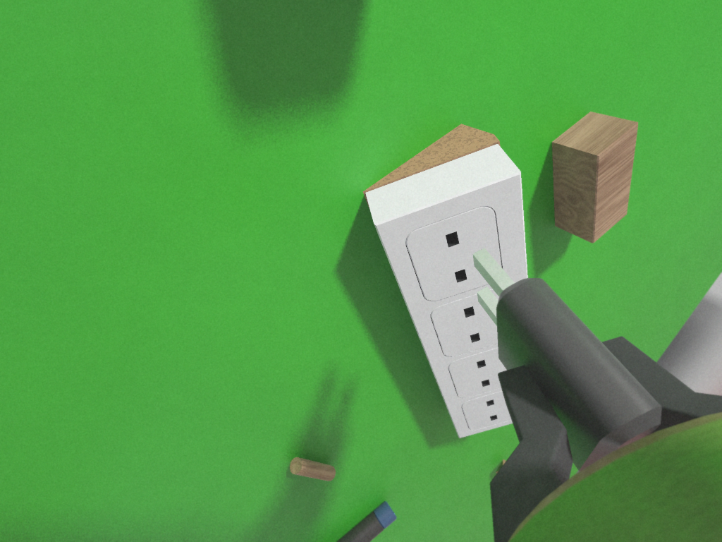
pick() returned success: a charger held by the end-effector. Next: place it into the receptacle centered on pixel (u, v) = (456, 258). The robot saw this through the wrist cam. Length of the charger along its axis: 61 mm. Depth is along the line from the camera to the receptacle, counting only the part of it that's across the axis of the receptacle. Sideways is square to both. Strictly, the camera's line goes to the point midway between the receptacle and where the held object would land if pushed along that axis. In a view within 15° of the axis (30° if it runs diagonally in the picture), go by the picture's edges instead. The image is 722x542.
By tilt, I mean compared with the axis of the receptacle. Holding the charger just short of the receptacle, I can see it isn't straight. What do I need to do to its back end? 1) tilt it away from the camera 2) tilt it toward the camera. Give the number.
2
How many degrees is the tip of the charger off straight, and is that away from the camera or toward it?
10°, toward the camera
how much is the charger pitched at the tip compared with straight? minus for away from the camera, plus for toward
+10°
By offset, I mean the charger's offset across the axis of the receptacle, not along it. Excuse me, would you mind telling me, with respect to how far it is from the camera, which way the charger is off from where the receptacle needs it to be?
Too near the camera
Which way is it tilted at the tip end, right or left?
left
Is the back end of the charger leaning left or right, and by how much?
Right, 10°
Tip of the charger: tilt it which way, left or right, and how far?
10° to the right
